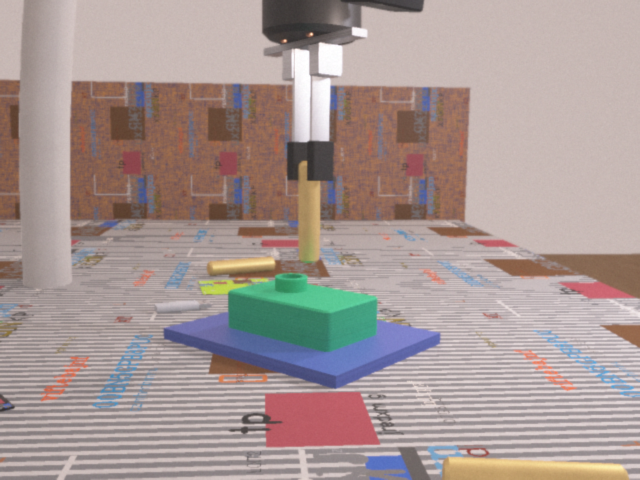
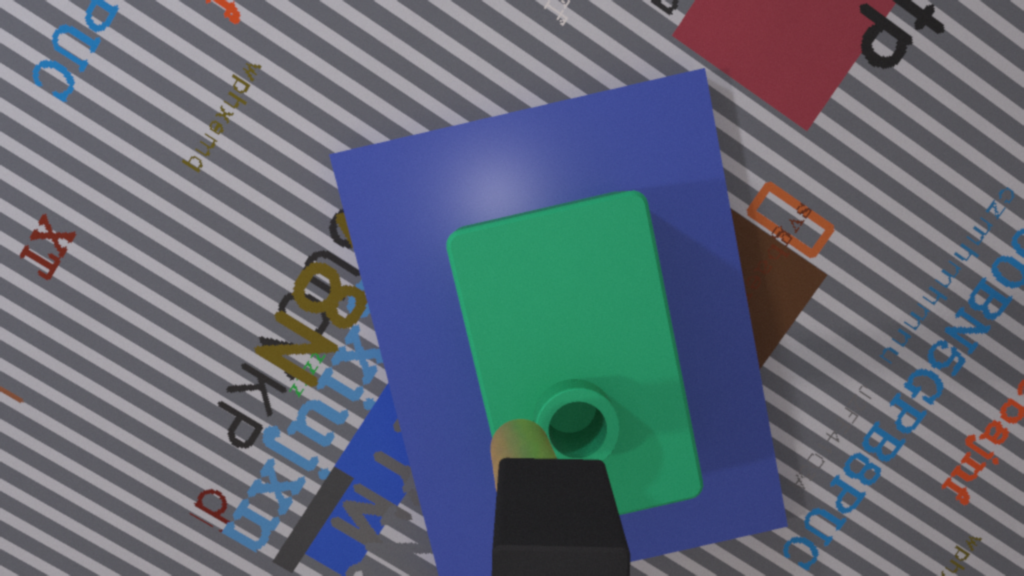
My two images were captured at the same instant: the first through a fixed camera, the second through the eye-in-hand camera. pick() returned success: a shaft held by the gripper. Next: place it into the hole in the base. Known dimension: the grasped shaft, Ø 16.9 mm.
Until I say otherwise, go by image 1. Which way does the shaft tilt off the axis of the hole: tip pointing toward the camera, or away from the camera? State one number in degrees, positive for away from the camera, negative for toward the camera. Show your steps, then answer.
If it were straight, the shaft would be seen about 80° from end-on
It's seen about 75° from end-on
Its rear end leans 80 - 75 = 5° toward the camera, so its tip points away from the camera
Answer: 5

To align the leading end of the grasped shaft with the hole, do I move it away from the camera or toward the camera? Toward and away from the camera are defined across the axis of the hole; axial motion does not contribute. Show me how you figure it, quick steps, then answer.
Image 1: tip at (309, 260), hole at (291, 276)
Image 2: tip at (519, 445), hole at (577, 430)
Let g be the gap along the axis, d the offset away from image 1's camera, and s the offset to the right in image 1
s ≈ 14.0 mm
In image 1 it looks 12.4 mm out along the axis: 0.98 g + 0.2 d = 12.4
In image 2 it looks -17.3 mm across the axis (right is positive): -0.83 d - 0.56 s = -17.3
Solving: g = 10.3 mm, d = 11.4 mm
Answer: Toward

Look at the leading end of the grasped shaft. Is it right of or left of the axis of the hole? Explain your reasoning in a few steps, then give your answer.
Tip at (309, 260), hole at (291, 276)
Gap along the axis ≈ 10.3 mm
Pushed straight in, it lands at (308, 273)
Its miss has a component of 17.6 px right
Scale that way ≈ 1.26 px/mm
Offset = 17.6 / 1.26 = 14.0 mm
Answer: Right
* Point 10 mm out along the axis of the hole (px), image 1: (291, 263)
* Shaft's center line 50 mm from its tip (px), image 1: (309, 199)
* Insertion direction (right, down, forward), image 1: [-0.01, 0.99, 0.15]
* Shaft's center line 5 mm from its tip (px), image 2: (520, 451)
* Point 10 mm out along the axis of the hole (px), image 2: (582, 442)
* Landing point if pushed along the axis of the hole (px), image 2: (518, 433)
